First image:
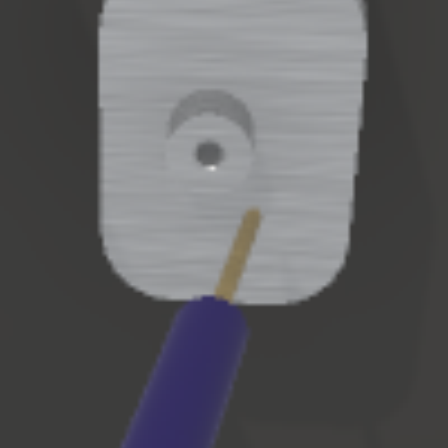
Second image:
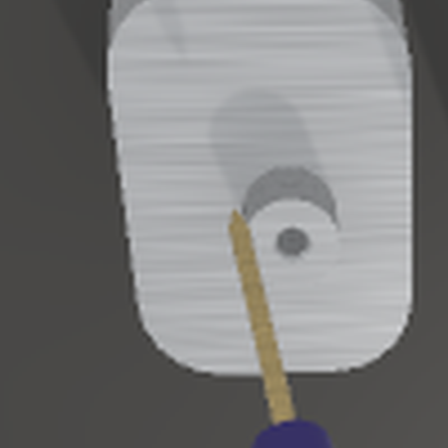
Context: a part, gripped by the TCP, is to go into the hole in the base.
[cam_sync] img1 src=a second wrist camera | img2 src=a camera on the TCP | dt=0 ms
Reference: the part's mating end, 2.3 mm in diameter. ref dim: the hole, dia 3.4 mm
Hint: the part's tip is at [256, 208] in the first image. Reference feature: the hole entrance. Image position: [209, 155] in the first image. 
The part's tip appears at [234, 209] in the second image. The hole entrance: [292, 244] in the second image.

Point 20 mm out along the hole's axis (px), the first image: [203, 233]
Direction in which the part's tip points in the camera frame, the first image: [0.15, -0.56, 0.82]
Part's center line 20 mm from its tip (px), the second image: [262, 328]
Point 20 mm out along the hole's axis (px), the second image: [299, 342]
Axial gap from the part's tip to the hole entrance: 2.4 mm
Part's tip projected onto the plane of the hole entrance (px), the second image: [233, 198]
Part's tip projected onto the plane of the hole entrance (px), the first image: [256, 199]

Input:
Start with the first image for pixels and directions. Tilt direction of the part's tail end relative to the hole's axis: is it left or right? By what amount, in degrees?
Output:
Left, 7°

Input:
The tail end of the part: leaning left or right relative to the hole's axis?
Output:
Left

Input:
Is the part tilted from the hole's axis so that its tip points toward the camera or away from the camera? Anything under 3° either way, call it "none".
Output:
Away

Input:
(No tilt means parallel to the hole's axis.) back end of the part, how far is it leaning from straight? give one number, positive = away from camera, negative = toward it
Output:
-7°

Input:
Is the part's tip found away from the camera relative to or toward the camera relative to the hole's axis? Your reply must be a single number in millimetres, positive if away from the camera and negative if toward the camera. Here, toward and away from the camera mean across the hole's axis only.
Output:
5.7

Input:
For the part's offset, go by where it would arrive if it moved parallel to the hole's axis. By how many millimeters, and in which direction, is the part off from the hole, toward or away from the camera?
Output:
5.7 mm away from the camera

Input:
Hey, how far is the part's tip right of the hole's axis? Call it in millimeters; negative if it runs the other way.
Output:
6.4
